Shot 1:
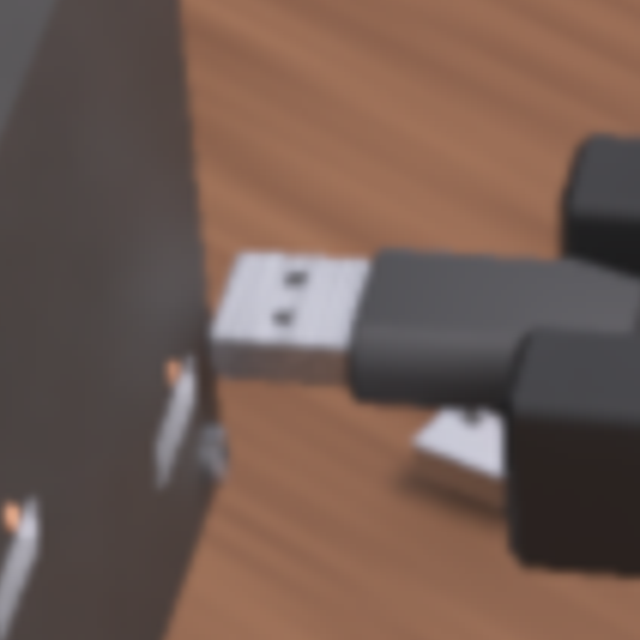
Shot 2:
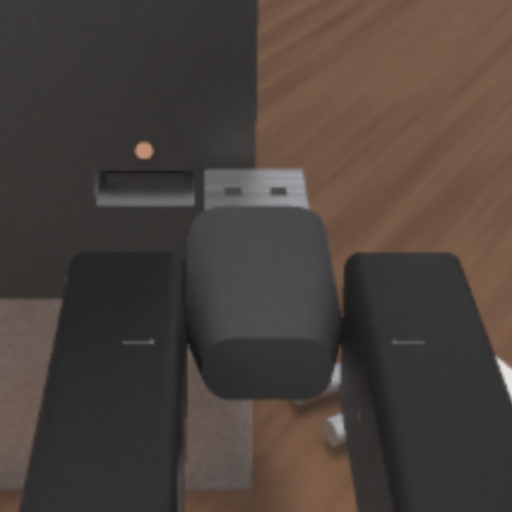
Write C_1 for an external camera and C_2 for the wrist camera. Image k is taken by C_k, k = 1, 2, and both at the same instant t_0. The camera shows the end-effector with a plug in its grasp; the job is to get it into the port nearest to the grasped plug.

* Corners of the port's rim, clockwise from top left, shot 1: [189, 353], [194, 398], [161, 490], [156, 445]
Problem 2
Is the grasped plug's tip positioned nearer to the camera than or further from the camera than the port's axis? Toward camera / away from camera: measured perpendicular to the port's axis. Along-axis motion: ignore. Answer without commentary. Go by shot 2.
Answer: Nearer
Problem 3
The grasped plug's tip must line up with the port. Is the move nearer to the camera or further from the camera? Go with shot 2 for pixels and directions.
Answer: Further
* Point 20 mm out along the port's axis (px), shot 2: [135, 280]
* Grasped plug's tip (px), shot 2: [253, 185]
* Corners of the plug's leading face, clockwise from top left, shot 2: [204, 168], [303, 168], [302, 201], [204, 201]
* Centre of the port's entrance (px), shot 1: [175, 421]
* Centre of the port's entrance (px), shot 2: [145, 188]
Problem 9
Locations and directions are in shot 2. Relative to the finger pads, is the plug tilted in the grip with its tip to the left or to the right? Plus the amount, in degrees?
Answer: 0.0°
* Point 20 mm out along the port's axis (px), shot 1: [413, 441]
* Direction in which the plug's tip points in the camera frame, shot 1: [-0.96, -0.07, 0.28]
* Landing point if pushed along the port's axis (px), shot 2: [253, 180]
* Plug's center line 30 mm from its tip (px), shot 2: [265, 336]
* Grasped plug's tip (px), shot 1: [224, 314]
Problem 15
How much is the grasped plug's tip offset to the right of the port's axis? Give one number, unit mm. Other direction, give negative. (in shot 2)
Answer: 13
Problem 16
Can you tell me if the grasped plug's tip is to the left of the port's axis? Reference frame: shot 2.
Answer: No
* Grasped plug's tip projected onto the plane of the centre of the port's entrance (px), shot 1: [209, 313]
